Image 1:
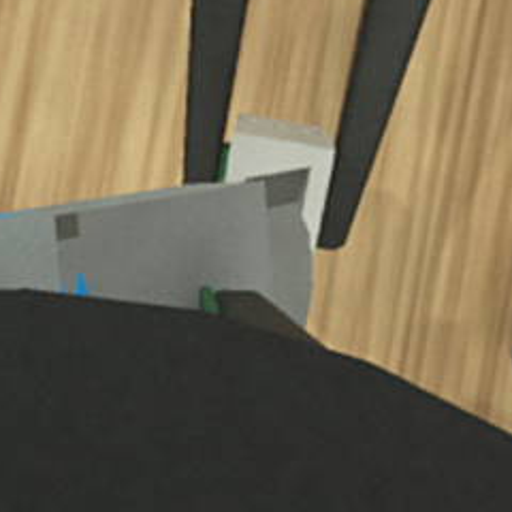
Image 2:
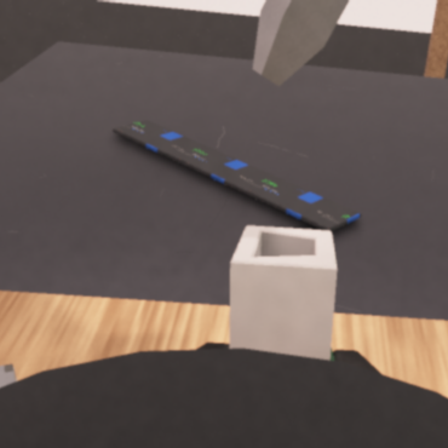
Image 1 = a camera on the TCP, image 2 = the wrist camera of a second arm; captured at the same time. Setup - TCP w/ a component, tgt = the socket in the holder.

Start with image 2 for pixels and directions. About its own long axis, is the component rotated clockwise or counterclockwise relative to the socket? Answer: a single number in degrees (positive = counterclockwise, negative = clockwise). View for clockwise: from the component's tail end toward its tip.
16
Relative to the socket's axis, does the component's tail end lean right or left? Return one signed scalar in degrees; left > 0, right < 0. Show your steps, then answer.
Tip at (266, 78)
10 mm back along its center line: (294, 26)
If it were straight, that would be at (268, 17)
The difference has a component of 26.3 px right
At about 5.64 px/mm, that's 26.3 / 5.64 = 4.7 mm
Its tail end leans asin(4.7 / 10) = 28° that way, so its tip points left
=> -28
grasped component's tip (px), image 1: (300, 260)
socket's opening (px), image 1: (268, 223)
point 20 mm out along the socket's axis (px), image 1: (268, 245)
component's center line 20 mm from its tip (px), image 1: (241, 278)
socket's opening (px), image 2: (286, 243)
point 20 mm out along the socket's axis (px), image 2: (291, 140)
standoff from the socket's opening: 30.6 mm
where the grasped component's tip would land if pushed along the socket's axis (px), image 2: (261, 242)
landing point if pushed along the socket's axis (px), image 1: (295, 225)
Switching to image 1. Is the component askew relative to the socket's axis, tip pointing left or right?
right
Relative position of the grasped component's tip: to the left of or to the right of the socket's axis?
right
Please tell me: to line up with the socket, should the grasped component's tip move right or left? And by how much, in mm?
5.2 mm left
